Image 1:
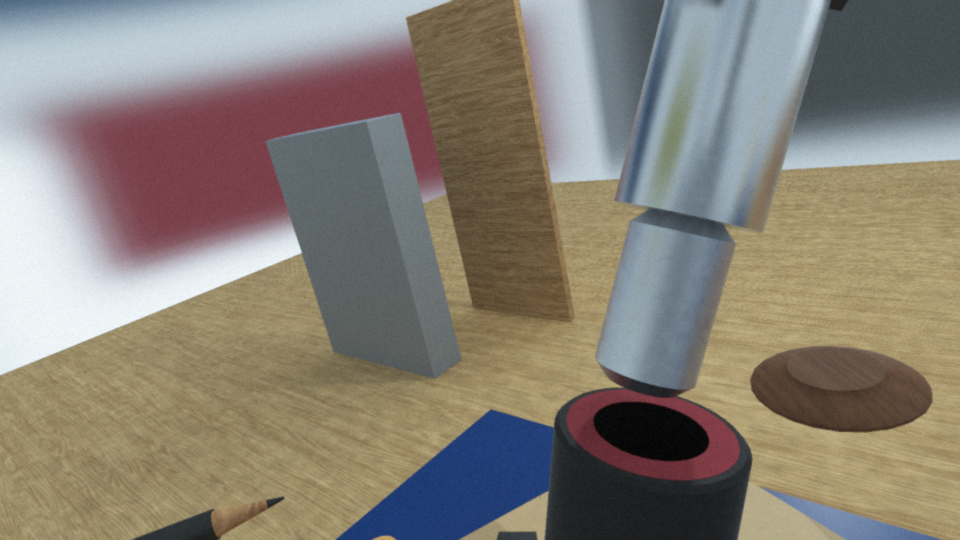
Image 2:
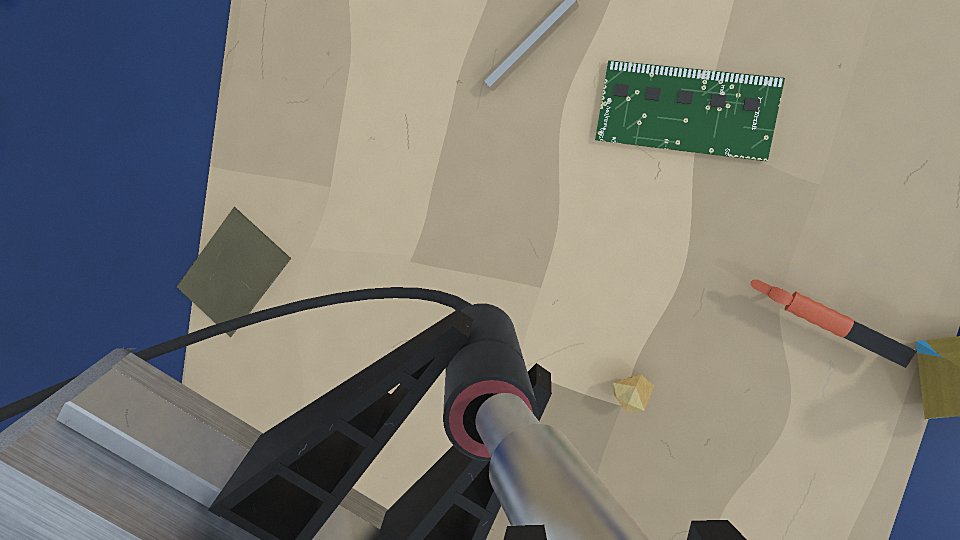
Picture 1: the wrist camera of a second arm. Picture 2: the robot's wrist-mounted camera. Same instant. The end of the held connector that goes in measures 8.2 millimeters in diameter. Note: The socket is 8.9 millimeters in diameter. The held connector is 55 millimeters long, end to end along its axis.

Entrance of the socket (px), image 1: (649, 429)
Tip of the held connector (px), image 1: (640, 383)
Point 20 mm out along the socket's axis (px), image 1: (683, 175)
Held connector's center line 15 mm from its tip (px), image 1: (689, 204)
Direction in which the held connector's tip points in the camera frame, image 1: [-0.22, 0.97, 0.13]
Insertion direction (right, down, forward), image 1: [-0.04, 0.96, 0.27]
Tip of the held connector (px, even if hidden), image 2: (499, 414)
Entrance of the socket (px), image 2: (491, 419)
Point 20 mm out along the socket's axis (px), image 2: (500, 497)
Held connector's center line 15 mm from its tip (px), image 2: (534, 469)
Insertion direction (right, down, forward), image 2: [-0.04, -0.22, 0.97]
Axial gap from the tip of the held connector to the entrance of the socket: 2.7 mm
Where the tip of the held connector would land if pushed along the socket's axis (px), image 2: (498, 406)
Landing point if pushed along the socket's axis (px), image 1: (636, 413)
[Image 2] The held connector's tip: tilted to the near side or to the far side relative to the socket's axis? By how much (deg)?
2 degrees to the near side
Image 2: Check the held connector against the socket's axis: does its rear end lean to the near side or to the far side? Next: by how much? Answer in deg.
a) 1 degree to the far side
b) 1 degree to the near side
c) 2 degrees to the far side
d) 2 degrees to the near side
c
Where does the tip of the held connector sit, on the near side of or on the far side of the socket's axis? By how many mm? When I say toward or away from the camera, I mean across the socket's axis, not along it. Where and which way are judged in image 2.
2.0 mm to the near side
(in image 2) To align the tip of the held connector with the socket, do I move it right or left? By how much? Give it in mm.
1.4 mm left
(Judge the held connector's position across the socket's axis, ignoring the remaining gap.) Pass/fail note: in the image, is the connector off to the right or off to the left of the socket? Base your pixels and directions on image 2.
Off to the right
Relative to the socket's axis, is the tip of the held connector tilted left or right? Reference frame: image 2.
Left
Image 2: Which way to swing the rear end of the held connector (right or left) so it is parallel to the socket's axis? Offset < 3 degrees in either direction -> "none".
Left
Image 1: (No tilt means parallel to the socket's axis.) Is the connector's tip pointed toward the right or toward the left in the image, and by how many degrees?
Toward the left, 7°
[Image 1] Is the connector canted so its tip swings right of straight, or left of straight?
Left
